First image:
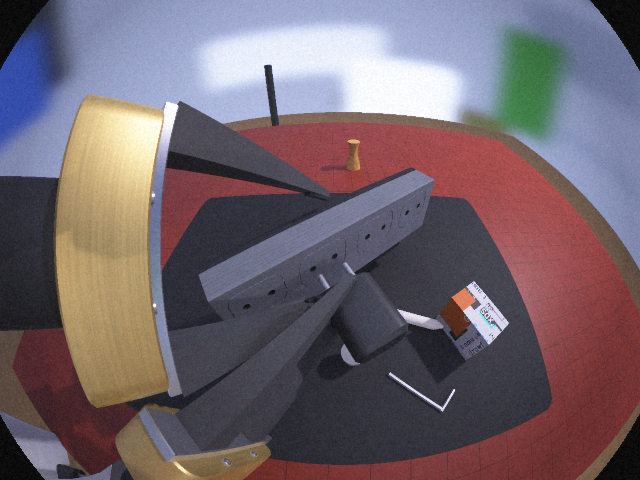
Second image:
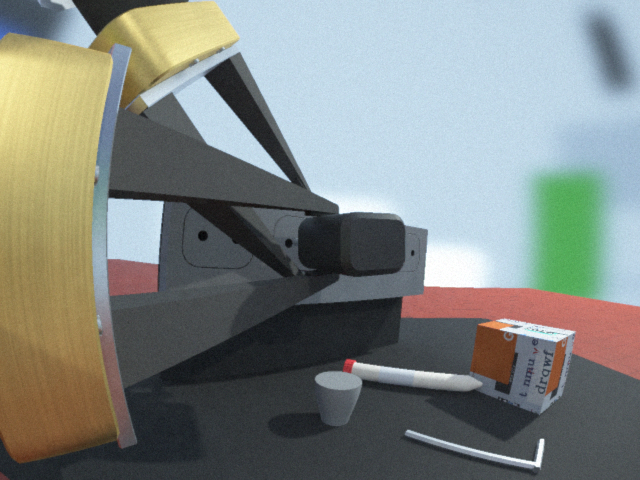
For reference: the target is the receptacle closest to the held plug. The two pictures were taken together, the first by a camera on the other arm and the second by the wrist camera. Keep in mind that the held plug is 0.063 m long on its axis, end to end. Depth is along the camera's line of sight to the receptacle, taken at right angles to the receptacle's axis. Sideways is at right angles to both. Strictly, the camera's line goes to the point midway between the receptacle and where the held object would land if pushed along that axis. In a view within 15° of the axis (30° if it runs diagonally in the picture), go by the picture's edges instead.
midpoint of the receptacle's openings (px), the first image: (324, 262)
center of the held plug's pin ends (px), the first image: (331, 270)
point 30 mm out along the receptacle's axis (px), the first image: (351, 290)
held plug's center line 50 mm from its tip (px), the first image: (372, 329)
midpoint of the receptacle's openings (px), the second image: (302, 244)
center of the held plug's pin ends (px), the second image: (310, 242)
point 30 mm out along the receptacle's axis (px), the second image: (333, 246)
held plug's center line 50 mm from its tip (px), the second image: (360, 243)
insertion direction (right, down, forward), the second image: [-0.62, -0.01, 0.78]
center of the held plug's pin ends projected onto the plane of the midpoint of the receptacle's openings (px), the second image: (301, 242)
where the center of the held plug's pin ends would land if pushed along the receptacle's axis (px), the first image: (323, 261)
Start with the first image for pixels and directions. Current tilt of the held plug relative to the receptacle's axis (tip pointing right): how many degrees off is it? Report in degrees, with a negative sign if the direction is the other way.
9
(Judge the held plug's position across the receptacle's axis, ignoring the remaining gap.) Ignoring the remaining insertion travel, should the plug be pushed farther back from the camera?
Yes.
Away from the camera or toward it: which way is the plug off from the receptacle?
toward
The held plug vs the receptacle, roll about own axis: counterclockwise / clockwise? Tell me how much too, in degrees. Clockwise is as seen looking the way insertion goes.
counterclockwise, 5°
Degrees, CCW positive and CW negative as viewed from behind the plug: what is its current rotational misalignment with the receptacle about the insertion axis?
5°
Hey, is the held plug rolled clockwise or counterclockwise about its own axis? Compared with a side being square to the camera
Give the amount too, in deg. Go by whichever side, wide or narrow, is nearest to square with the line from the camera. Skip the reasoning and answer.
clockwise, 15°
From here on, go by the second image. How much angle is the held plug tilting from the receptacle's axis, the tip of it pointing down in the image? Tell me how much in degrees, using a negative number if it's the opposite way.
0
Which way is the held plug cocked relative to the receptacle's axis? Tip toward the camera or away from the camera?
away
